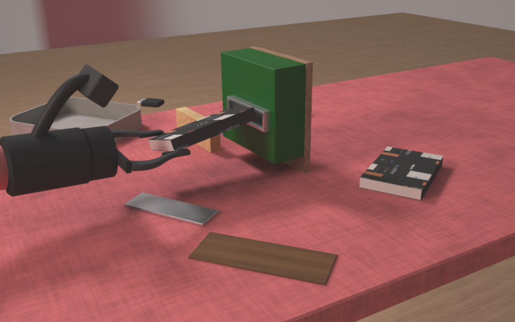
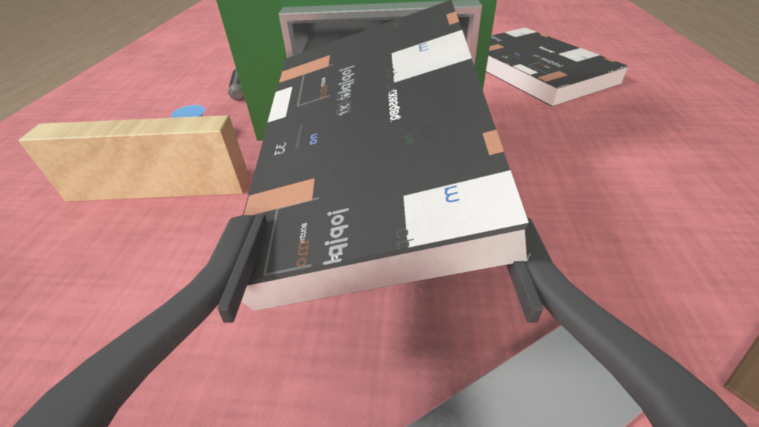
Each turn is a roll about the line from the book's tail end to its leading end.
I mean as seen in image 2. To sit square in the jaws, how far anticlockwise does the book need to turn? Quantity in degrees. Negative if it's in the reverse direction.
-19
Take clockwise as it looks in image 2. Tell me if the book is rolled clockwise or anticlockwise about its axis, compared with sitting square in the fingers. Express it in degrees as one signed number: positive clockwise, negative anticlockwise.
-19
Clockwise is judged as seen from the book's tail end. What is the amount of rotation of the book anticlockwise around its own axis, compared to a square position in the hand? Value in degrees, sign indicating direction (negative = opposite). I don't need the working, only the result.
+19
